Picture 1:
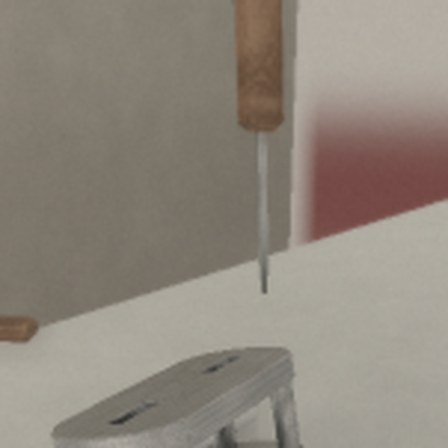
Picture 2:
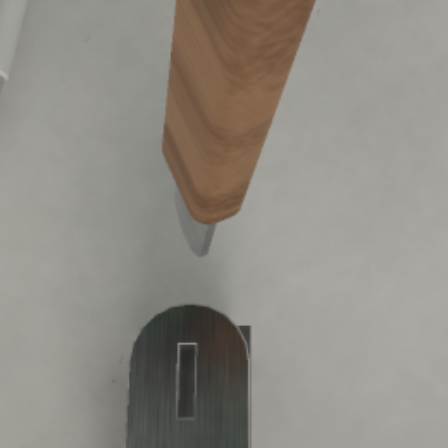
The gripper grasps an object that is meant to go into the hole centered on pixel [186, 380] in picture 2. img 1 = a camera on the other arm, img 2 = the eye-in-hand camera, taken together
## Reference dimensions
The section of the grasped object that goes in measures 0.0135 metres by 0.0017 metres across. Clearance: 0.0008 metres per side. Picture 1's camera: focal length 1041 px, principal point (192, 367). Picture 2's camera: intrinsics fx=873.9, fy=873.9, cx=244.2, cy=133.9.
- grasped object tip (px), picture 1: (263, 292)
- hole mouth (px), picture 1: (220, 363)
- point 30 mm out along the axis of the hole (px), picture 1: (198, 219)
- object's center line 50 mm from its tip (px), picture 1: (258, 66)
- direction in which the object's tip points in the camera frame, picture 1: [0.04, 0.97, 0.22]
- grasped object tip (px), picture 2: (187, 238)
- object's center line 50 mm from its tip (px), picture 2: (207, 146)
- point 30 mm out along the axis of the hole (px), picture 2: (176, 356)
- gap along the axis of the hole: 10 mm
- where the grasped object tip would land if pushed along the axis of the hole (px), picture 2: (190, 252)
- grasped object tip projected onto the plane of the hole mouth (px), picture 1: (270, 336)

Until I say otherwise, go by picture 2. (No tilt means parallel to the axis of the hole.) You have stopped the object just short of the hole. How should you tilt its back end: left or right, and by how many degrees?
Left, 7.1°

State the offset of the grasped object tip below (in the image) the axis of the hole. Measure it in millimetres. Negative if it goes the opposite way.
-28

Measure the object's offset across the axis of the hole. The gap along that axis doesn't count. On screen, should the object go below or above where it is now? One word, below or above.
below

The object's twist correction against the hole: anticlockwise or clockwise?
The twist correction is clockwise.

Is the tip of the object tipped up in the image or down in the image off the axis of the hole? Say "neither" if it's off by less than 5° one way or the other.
neither
